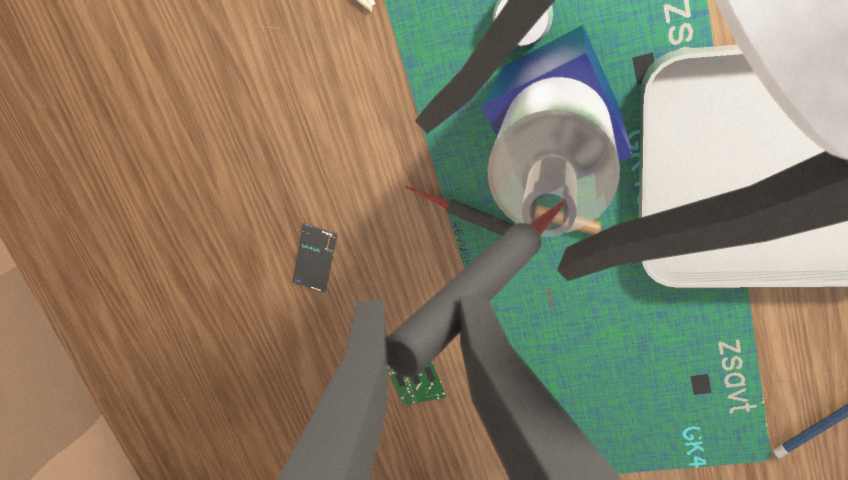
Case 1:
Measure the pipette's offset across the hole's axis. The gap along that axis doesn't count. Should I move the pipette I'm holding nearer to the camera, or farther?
I should move it farther.

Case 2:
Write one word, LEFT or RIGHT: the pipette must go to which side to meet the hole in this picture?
LEFT

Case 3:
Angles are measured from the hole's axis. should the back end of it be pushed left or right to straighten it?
right
